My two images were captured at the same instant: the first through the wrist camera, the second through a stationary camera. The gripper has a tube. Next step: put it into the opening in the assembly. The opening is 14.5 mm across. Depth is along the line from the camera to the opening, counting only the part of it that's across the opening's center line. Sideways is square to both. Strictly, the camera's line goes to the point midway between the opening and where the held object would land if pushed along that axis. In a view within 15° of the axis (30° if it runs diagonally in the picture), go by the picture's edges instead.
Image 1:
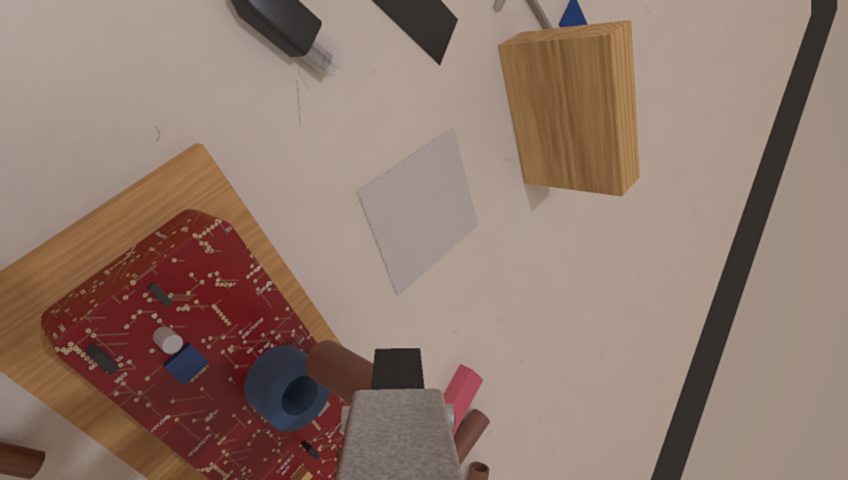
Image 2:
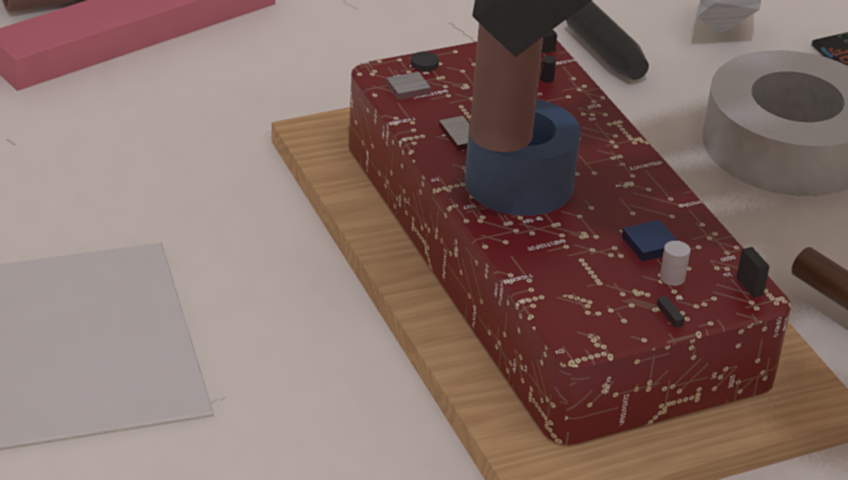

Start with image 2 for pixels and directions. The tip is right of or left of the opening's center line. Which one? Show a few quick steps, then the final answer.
Tip at (501, 133), opening at (524, 127)
Gap along the axis ≈ 7.8 mm
Pushed straight in, it lands at (498, 162)
Its miss has a component of 23.1 px left
Scale that way ≈ 4.41 px/mm
Offset = 23.1 / 4.41 = 5.2 mm
Answer: left
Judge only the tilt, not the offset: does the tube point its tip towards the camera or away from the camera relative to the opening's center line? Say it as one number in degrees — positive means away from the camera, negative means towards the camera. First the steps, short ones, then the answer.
Tip at (501, 133)
20 mm back along its center line: (508, 57)
If it were straight, that would be at (508, 57)
The difference has a component of 0.0 px away from the camera
At about 2.46 px/mm, that's 0.0 / 2.46 = 0.0 mm
Its back end leans asin(0.0 / 20) = 0° that way
Answer: 0
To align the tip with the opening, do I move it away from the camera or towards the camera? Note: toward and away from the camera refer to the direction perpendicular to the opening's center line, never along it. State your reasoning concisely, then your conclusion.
Image 2: tip at (501, 133), opening at (524, 127)
Image 1: tip at (323, 359), opening at (300, 395)
Let g be the gap along the axis, d the offset away from image 2's camera, and s the offset to the right in image 2
s ≈ -5.2 mm
In image 2 it looks -1.9 mm out along the axis: 0.83 g + 0.56 d = -1.9
In image 1 it looks -13.3 mm across the axis (down is positive): 0.61 d + 0.79 s = -13.3
Solving: g = 7.9 mm, d = -15.1 mm
Answer: away
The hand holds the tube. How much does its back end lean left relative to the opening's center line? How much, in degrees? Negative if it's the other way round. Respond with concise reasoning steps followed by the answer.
Tip at (501, 133)
20 mm back along its center line: (508, 57)
If it were straight, that would be at (508, 57)
The difference has a component of 0.0 px left
At about 4.65 px/mm, that's 0.0 / 4.65 = 0.0 mm
Its back end leans asin(0.0 / 20) = 0° that way
Answer: 0
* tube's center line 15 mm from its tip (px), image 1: (350, 376)
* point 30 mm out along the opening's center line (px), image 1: (352, 434)
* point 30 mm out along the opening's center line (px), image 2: (536, 15)
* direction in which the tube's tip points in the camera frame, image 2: [-0.05, 0.79, 0.61]
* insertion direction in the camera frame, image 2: [-0.05, 0.79, 0.61]
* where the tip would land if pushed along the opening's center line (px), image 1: (310, 351)
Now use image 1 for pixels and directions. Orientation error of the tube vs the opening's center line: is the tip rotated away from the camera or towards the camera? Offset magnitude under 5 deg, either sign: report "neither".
neither
